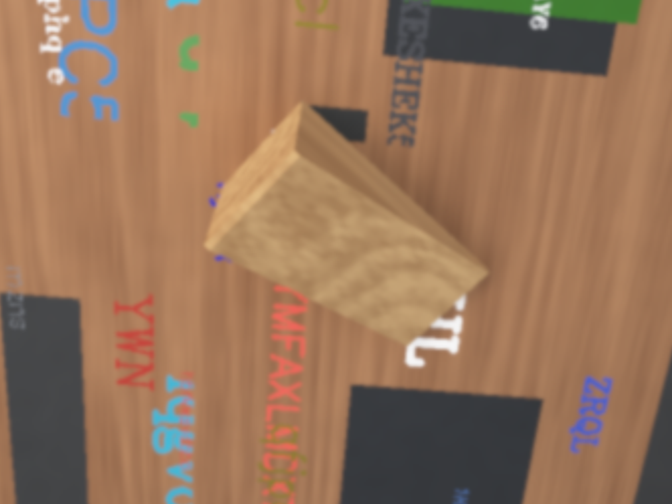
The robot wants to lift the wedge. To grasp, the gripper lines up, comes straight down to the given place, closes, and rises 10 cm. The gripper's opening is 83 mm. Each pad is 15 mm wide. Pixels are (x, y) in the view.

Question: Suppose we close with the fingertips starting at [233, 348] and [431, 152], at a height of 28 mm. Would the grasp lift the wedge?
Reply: Yes
